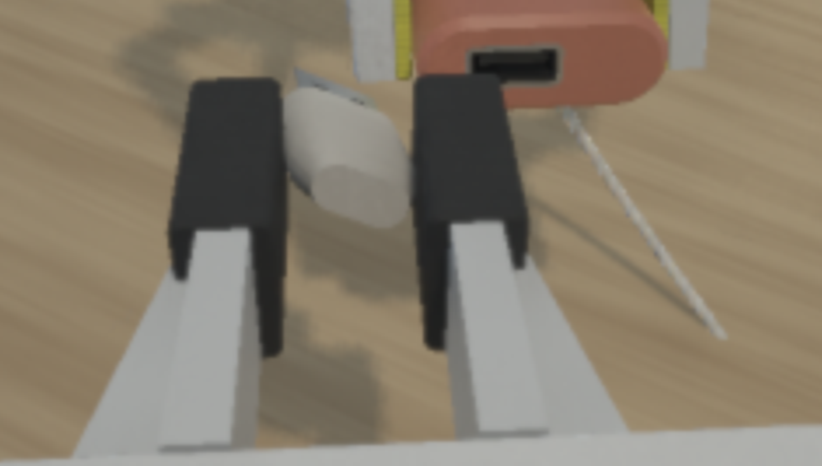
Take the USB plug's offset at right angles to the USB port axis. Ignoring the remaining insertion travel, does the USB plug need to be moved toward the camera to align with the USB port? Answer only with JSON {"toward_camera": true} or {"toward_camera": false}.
{"toward_camera": false}
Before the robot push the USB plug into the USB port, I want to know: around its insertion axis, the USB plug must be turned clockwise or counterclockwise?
Counterclockwise
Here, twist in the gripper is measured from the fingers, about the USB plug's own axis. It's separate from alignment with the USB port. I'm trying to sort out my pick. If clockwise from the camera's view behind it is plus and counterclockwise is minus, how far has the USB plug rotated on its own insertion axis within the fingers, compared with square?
25°
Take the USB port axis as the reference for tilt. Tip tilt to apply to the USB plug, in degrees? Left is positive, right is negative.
-6°
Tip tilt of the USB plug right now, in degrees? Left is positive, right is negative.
+6°
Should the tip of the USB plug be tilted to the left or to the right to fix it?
The tip should be tilted to the right.
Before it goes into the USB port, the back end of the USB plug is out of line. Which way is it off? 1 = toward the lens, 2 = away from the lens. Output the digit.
1
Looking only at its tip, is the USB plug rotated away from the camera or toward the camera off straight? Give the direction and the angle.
Away from the camera, 8°
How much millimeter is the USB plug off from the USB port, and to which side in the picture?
25.9 mm to the left
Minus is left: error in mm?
-25.9 mm
